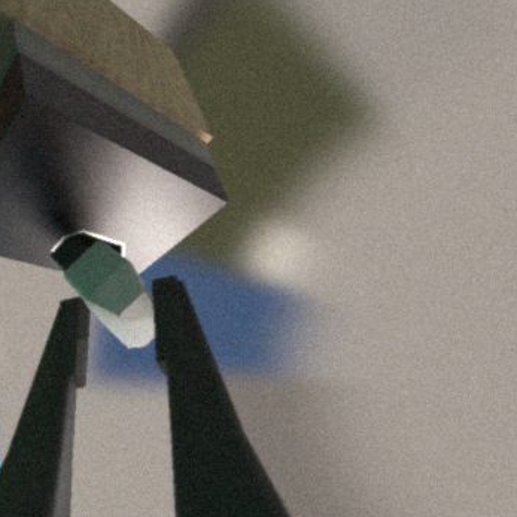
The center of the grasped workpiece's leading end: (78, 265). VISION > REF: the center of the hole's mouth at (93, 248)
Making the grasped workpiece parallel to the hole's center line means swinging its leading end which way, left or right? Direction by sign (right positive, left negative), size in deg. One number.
25.6

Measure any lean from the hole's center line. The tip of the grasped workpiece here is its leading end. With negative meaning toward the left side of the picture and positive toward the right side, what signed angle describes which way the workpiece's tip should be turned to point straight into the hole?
+25.6°

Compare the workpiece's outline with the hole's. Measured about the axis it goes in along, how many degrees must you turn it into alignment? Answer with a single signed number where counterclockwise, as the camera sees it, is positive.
+32.2 degrees

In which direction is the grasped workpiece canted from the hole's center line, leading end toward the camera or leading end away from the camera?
Away

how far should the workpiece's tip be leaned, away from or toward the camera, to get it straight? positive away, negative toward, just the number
-18.8°

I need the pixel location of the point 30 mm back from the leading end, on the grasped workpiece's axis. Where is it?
(141, 319)

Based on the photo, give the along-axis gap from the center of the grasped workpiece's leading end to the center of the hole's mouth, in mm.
4.7 mm

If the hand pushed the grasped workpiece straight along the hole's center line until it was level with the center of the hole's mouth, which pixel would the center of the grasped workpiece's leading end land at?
(76, 252)

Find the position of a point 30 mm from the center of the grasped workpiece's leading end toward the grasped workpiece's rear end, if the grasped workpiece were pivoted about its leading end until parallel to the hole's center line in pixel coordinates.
(97, 358)

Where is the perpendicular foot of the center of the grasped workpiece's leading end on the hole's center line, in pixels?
(96, 261)

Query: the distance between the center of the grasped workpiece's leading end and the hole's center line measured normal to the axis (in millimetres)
5.3 mm
